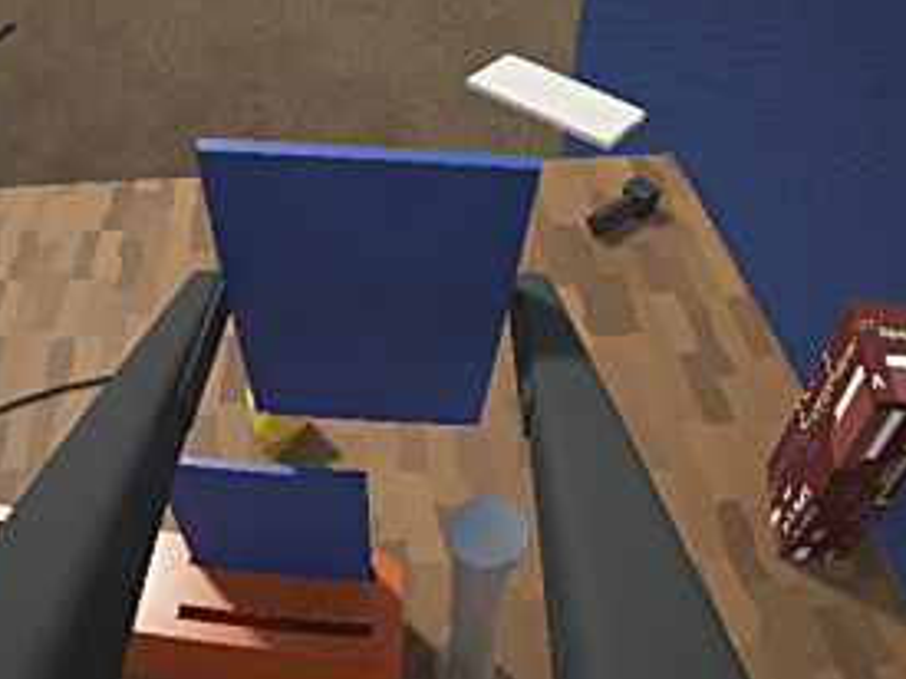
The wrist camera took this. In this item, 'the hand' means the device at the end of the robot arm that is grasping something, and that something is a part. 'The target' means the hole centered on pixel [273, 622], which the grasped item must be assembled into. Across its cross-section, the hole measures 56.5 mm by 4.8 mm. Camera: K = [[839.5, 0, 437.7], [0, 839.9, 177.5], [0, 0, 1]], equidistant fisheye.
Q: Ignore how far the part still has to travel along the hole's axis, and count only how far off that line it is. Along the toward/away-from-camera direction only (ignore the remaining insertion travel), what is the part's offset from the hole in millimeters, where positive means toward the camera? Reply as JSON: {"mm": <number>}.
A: {"mm": -22}
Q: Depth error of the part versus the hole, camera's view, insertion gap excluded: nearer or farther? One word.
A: farther
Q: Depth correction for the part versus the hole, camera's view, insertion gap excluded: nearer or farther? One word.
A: nearer
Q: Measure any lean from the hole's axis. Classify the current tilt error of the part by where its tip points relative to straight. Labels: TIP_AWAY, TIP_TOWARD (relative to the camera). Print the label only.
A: TIP_AWAY
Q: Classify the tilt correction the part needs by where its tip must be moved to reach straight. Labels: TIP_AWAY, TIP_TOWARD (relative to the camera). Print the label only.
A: TIP_TOWARD
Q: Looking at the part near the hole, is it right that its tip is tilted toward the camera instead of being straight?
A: No
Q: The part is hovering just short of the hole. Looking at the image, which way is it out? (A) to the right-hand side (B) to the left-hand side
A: A
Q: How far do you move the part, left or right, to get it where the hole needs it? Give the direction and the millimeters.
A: 34 mm left
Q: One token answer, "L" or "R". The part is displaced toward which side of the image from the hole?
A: R
